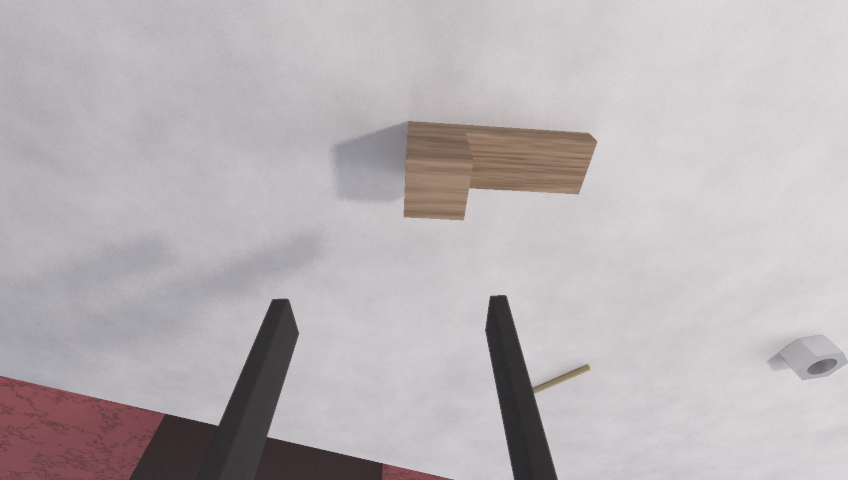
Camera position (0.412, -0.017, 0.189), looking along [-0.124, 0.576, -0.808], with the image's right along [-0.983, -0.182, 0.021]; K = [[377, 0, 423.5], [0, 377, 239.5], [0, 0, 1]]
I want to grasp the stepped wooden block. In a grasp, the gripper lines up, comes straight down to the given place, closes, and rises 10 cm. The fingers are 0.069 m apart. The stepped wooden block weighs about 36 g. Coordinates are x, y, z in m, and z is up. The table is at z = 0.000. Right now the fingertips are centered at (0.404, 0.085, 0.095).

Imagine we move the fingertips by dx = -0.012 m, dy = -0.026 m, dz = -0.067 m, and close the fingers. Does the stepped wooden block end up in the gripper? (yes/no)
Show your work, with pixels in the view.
Open fingertips: (357, 173) and (504, 171)
Their height above the table: 0.028 m
Way in: clear.
The fingers overlap it by 0.015 m from their tips.
Width at the pads: 0.028 m
Once gripped, the pads press on it head-on.
Weight: about 36 g
Center of mass: (470, 165), 0.019 m horizontally from the middle of where it's gripped
The pads can hold that.
Answer: yes

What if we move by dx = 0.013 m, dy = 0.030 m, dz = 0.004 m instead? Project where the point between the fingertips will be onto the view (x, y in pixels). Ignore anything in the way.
(348, 370)

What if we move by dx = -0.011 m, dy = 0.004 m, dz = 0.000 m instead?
(419, 324)
